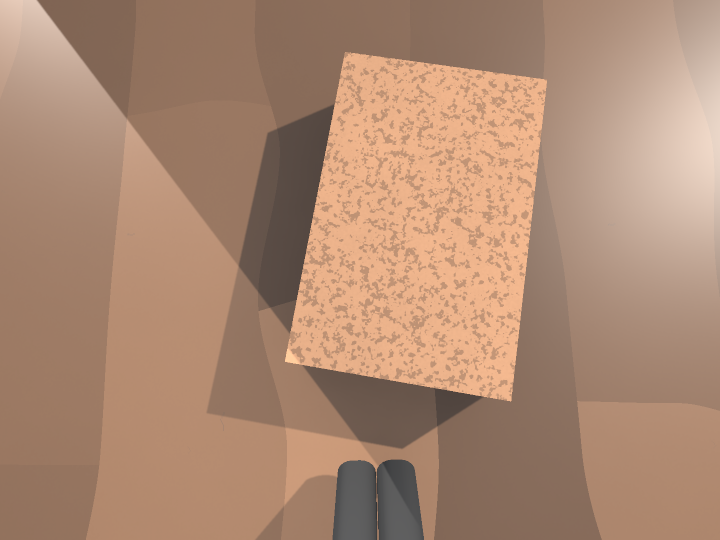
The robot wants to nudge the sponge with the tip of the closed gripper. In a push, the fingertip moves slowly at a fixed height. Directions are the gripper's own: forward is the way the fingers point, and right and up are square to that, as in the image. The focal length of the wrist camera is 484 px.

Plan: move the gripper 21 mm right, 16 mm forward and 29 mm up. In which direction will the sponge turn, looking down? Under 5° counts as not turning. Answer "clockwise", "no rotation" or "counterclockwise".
counterclockwise
